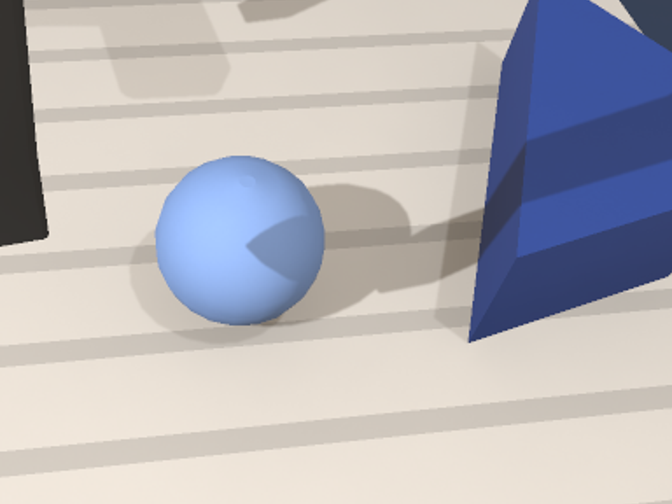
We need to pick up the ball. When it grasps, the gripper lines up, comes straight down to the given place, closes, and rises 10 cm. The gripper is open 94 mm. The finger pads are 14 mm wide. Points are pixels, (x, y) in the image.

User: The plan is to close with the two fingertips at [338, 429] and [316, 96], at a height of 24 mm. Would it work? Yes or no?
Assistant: No
